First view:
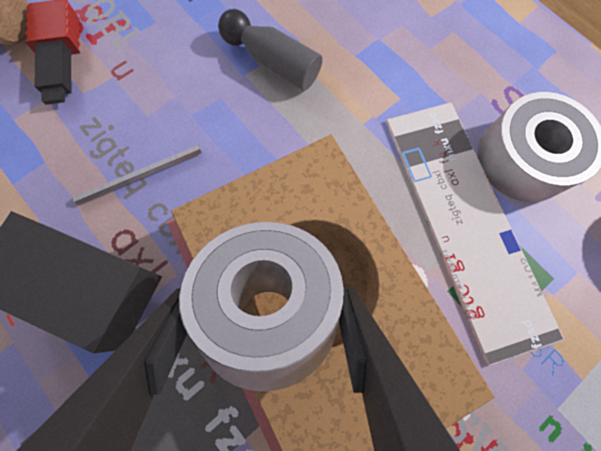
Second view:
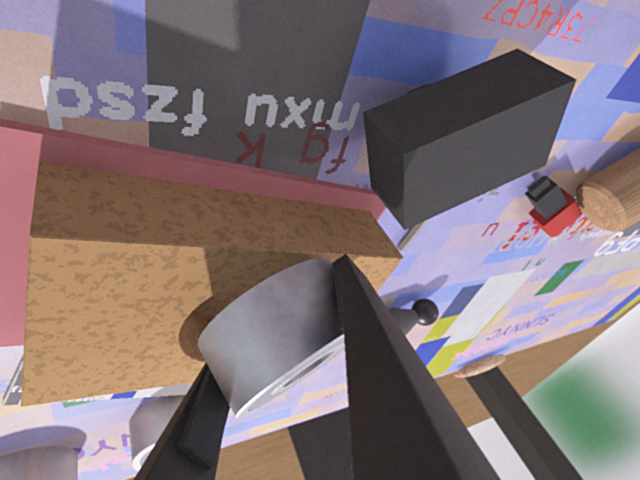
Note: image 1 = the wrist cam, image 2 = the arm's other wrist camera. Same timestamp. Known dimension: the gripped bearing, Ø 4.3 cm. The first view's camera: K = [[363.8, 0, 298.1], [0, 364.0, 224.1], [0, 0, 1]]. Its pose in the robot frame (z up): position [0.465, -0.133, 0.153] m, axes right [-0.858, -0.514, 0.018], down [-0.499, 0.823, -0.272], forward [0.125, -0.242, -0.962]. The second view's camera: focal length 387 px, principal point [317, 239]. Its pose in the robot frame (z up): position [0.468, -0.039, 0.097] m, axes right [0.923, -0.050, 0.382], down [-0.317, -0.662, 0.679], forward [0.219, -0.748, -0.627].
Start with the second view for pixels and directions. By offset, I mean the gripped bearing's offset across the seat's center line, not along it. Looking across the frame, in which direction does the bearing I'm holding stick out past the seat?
To the right.
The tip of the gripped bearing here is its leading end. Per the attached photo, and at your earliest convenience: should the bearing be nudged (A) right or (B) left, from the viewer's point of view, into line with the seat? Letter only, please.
B
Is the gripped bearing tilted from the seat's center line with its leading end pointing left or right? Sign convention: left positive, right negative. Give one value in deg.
11
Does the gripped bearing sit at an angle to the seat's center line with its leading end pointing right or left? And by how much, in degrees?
11° left
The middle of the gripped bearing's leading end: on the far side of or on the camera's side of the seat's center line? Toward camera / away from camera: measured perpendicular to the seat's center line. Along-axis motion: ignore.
camera's side
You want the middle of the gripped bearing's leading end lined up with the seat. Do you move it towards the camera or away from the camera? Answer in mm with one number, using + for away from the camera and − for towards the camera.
17.5
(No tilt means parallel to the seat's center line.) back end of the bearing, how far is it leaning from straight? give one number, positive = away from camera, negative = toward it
+17°
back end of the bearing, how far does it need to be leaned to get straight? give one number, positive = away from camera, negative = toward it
-17°
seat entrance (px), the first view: [314, 281]
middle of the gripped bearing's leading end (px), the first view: [267, 316]
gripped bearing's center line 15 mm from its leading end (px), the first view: [263, 295]
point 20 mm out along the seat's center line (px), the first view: [318, 273]
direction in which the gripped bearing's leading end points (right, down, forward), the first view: [0.01, 0.59, 0.81]
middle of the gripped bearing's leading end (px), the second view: [269, 305]
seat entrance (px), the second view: [249, 324]
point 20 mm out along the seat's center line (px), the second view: [268, 380]
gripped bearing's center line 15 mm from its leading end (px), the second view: [298, 351]
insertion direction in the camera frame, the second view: [-0.38, -0.68, 0.63]
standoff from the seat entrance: 7.5 mm
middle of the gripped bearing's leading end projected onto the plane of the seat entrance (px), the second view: [261, 285]
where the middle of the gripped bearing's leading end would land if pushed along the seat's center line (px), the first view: [269, 317]
